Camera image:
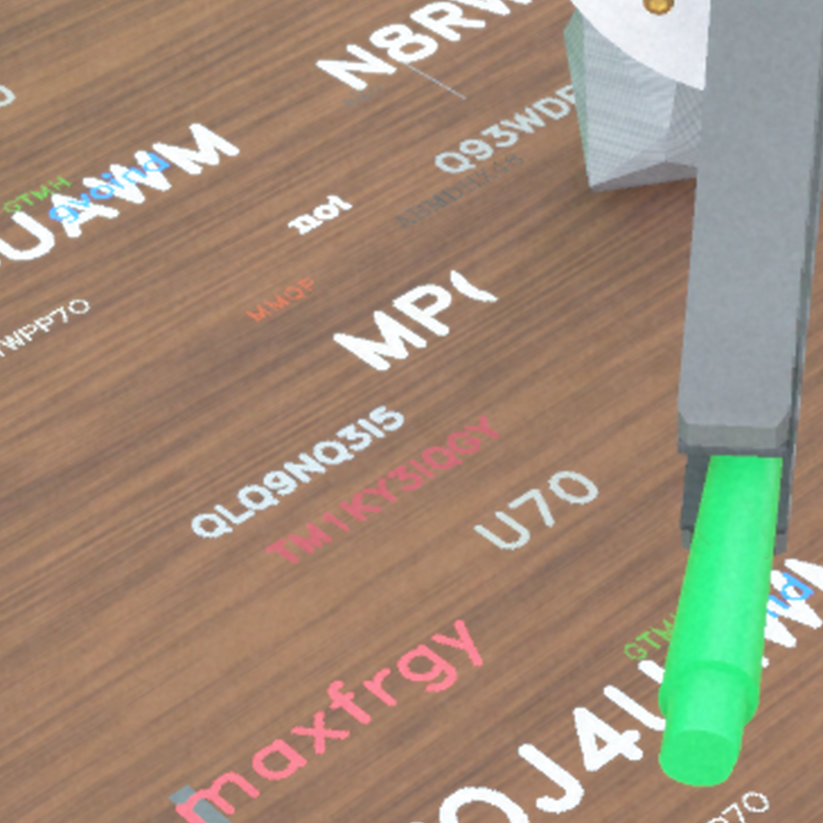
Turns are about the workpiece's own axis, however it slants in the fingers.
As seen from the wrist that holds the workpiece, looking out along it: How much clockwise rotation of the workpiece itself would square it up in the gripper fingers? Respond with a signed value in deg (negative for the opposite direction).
14
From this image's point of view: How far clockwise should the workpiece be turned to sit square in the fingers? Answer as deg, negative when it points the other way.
-14
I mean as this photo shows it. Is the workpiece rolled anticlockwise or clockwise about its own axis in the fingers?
Clockwise
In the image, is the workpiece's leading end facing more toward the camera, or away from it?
Toward
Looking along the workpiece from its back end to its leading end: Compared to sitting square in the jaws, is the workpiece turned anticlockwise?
Yes
